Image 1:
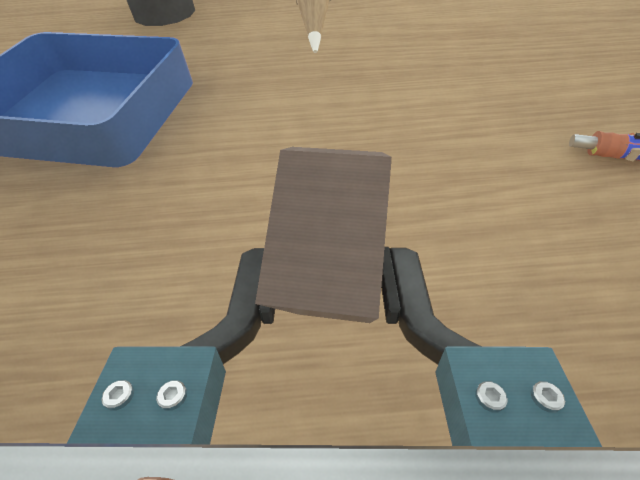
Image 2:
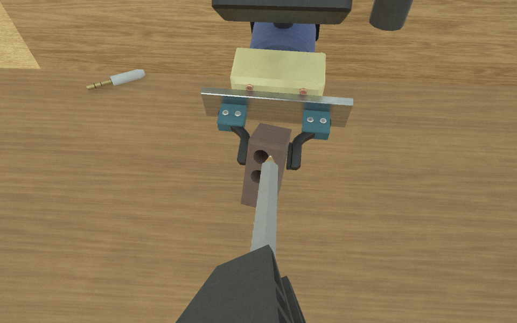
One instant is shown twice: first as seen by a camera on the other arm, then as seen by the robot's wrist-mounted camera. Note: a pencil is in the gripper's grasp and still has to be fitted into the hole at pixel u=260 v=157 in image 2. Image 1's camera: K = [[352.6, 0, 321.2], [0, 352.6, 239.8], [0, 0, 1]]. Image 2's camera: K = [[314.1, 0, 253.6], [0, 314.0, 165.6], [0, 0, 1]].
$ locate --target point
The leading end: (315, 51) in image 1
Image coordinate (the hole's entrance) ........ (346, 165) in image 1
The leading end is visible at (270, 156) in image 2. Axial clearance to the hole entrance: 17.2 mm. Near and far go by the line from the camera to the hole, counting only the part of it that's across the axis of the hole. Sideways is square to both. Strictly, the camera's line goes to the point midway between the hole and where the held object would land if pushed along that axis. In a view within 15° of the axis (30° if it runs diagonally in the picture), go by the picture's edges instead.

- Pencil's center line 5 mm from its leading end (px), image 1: (314, 28)
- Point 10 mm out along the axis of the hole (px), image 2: (256, 165)
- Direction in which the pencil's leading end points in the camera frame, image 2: [0.08, -0.44, 0.90]
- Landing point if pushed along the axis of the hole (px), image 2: (276, 142)
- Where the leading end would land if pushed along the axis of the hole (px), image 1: (302, 135)

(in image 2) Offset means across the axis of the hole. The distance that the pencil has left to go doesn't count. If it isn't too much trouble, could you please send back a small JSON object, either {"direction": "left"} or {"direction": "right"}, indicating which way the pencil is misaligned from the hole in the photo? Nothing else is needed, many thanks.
{"direction": "right"}

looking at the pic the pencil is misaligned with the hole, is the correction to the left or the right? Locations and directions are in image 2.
to the left

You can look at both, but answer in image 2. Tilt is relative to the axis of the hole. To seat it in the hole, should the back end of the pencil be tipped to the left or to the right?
left

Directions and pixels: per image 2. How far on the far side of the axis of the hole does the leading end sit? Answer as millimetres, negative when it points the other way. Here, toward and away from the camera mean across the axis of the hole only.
-11.9

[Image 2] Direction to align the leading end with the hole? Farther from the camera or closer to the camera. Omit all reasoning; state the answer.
Farther

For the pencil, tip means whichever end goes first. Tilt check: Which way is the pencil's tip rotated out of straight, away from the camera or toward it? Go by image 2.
The tip is rotated 5° away from the camera.

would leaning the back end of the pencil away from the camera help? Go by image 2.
yes
